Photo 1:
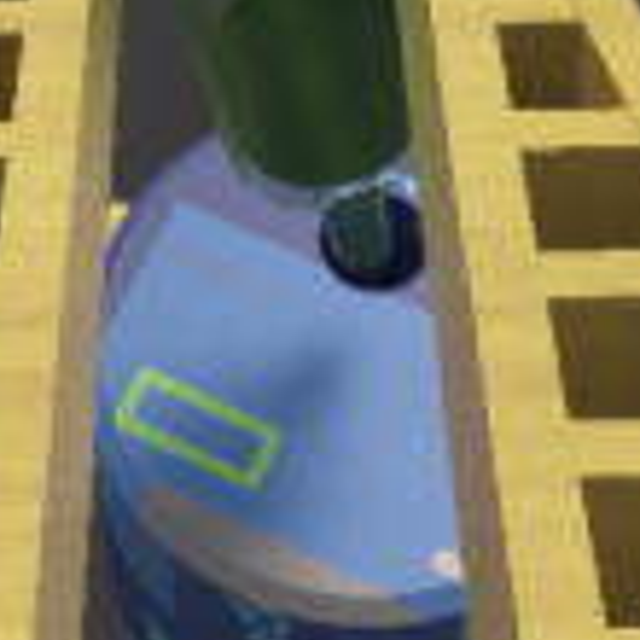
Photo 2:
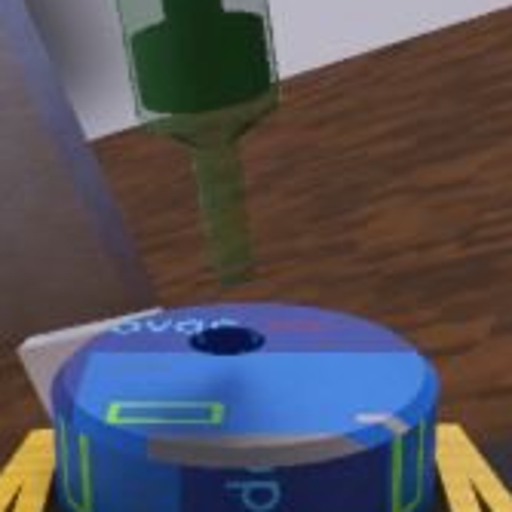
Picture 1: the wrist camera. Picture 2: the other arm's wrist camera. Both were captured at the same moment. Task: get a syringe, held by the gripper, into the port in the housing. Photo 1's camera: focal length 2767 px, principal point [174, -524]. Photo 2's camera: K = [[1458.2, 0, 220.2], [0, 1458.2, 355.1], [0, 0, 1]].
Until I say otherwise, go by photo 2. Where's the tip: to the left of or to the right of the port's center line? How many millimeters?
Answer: Right, 1.0 mm

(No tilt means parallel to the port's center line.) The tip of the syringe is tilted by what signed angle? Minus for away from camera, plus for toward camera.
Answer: -2.7°

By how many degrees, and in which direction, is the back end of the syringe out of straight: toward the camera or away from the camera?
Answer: 2.7°, toward the camera

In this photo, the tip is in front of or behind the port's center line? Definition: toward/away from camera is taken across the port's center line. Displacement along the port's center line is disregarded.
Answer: In front

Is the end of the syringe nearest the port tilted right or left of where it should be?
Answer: right
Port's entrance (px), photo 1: [374, 241]
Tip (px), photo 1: [362, 245]
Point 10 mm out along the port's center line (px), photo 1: [377, 169]
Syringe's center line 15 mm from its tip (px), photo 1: [332, 130]
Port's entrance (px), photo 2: [227, 340]
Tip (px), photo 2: [235, 277]
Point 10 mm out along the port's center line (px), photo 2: [225, 248]
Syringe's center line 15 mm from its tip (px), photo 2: [212, 130]
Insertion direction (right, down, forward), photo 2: [0.02, 0.92, 0.39]
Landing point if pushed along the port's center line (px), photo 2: [236, 359]
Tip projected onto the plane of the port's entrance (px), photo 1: [360, 306]

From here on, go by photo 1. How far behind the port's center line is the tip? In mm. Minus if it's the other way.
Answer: -5.0
